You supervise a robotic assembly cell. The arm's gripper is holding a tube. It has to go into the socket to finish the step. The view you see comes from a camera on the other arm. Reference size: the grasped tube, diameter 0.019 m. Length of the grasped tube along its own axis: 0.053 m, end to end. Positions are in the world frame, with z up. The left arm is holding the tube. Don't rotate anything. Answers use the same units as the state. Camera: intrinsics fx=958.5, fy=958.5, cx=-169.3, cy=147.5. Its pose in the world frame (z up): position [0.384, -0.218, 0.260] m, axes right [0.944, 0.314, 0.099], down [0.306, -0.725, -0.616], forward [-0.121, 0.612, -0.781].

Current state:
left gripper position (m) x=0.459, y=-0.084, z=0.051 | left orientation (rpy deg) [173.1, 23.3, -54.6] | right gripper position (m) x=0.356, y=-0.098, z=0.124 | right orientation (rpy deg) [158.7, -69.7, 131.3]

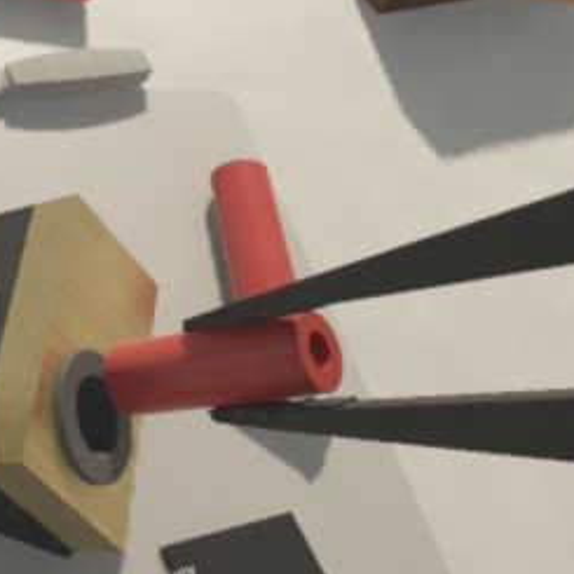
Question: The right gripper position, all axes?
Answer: x=0.356, y=-0.098, z=0.124
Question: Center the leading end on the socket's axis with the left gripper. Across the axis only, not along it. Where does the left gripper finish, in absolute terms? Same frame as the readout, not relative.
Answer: x=0.453, y=-0.099, z=0.056
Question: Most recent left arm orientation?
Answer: [173.1, 23.3, -54.6]
